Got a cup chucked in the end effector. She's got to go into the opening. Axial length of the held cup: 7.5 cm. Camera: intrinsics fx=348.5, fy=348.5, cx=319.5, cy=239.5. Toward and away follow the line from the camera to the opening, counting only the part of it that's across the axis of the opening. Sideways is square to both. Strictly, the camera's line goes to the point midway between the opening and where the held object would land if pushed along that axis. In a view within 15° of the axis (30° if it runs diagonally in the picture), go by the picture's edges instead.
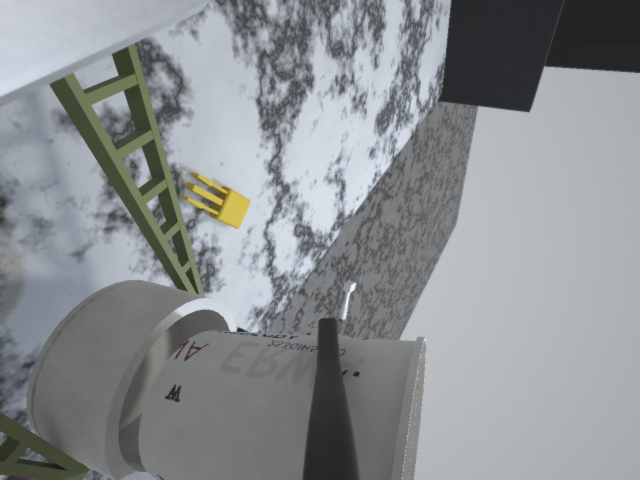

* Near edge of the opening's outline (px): (139, 366)
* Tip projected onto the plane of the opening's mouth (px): (177, 392)

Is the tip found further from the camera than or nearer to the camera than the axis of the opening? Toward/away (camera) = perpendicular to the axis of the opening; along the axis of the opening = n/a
Nearer
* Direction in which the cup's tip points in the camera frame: [-0.93, -0.09, 0.35]
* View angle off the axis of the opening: 57°

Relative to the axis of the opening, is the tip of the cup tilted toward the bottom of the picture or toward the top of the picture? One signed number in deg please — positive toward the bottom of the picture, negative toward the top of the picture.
3
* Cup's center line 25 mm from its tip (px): (256, 418)
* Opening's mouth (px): (186, 385)
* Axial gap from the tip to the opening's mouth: 8 mm
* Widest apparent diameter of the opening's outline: 178 px
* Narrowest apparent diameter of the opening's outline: 86 px
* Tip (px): (195, 399)
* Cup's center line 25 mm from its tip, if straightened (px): (256, 423)
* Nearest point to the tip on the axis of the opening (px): (204, 391)

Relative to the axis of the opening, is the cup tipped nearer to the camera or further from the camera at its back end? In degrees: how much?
3° nearer

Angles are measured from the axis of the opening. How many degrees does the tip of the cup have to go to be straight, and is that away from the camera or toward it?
3°, toward the camera
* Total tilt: 4°
